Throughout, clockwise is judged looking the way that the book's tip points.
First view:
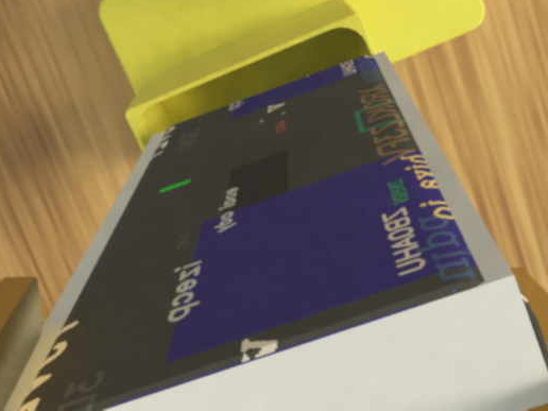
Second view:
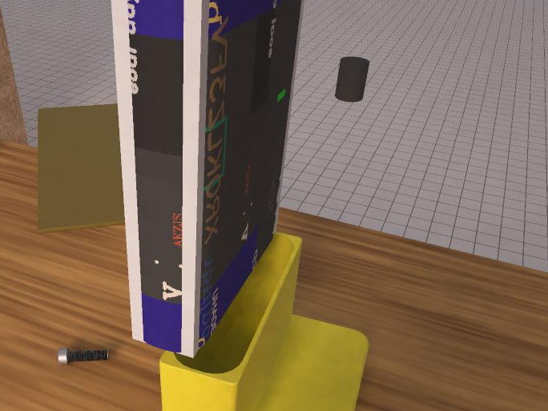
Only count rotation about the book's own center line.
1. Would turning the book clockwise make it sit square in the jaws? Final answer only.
yes
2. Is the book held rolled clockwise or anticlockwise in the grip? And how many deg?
anticlockwise, 21°
